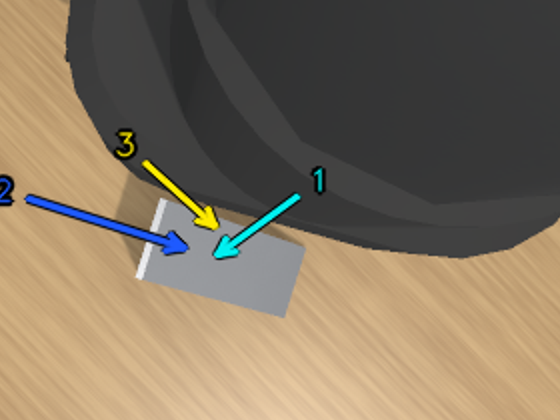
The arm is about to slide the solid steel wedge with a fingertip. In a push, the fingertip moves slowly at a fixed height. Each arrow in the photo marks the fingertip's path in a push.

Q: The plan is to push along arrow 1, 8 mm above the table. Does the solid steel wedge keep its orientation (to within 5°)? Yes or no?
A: No
